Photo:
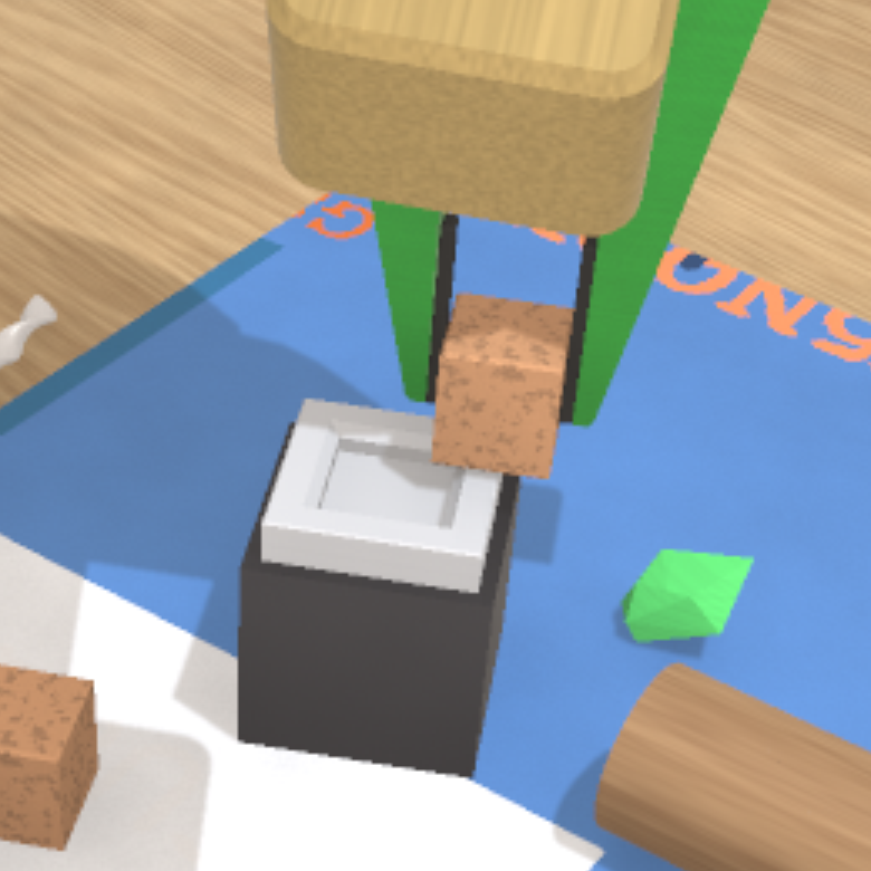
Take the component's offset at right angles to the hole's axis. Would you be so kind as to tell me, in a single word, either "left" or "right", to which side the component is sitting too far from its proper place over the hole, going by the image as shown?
right
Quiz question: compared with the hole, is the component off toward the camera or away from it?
Away from it
